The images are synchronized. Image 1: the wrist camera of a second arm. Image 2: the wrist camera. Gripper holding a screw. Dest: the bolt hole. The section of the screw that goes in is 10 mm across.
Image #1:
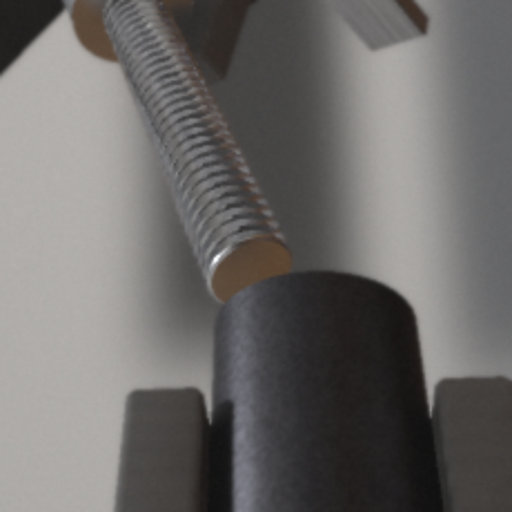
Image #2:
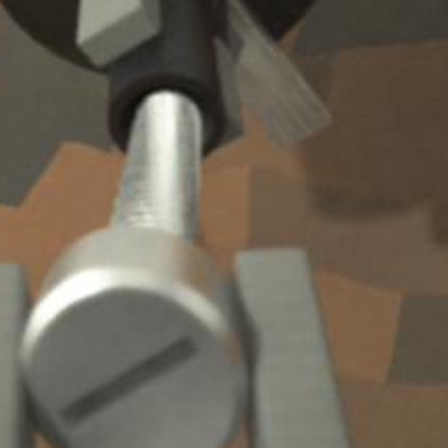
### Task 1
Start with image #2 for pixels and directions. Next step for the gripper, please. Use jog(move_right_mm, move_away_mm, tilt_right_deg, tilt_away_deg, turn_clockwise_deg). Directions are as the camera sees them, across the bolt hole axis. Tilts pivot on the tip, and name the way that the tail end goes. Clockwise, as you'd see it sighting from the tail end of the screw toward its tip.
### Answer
jog(-0.3, 7.9, 4, 21, 0)
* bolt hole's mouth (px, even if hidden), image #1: (315, 330)
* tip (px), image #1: (251, 273)
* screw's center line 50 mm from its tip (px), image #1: (142, 31)
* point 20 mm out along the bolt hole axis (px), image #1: (307, 167)
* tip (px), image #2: (168, 122)
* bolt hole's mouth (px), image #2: (166, 122)
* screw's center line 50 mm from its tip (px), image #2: (143, 292)
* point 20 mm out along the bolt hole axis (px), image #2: (171, 213)
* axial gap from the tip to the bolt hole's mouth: 0.96 cm
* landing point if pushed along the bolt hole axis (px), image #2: (166, 83)
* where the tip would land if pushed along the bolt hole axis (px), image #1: (251, 357)
